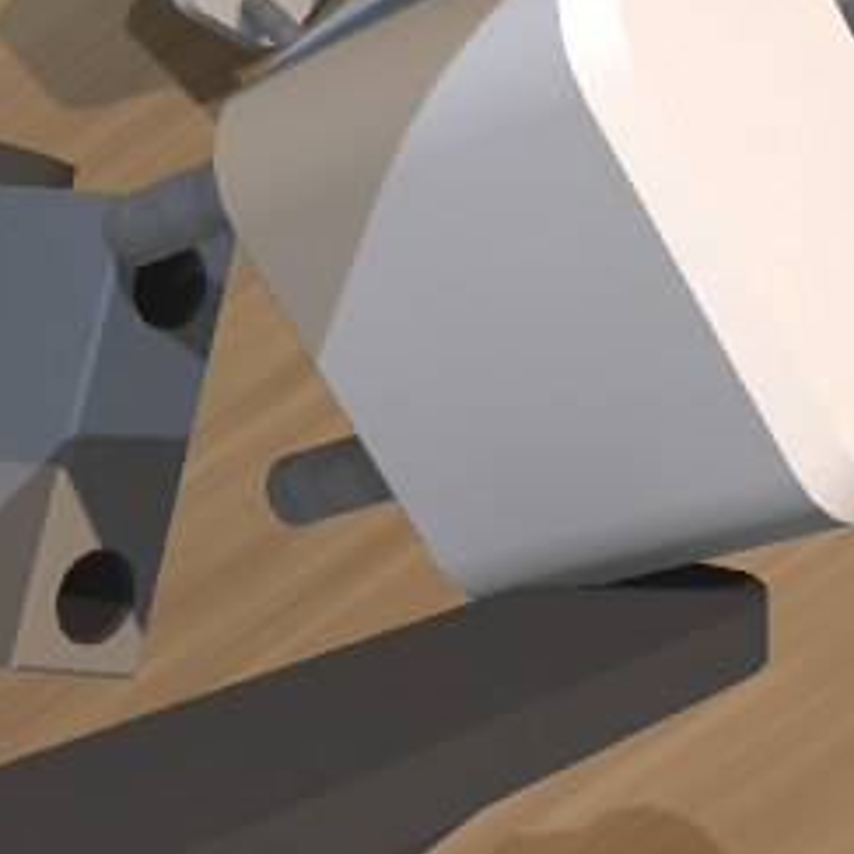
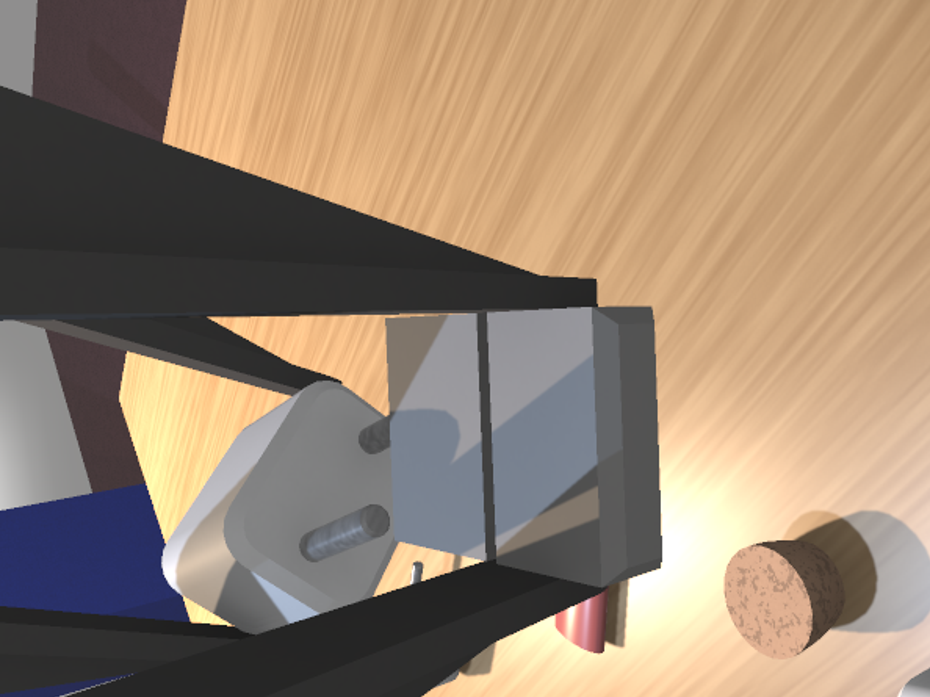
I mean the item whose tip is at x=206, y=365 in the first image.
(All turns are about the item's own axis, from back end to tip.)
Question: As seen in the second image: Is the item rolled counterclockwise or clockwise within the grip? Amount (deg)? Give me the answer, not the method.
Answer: clockwise, 23°
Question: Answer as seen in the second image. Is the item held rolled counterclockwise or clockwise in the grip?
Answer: clockwise
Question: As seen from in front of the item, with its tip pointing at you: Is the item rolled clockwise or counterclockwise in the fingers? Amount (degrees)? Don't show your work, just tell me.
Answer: clockwise, 23°
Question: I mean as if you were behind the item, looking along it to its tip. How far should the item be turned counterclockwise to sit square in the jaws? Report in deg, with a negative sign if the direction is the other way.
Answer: -23
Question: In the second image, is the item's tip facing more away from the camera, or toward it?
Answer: toward
